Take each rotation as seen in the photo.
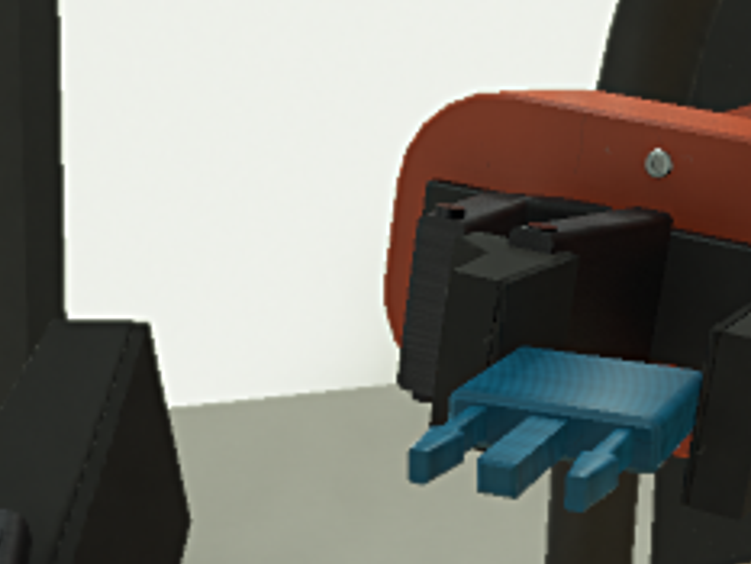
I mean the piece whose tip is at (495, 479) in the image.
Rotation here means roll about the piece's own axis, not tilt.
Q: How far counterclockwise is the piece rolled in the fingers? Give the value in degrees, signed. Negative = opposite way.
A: 5
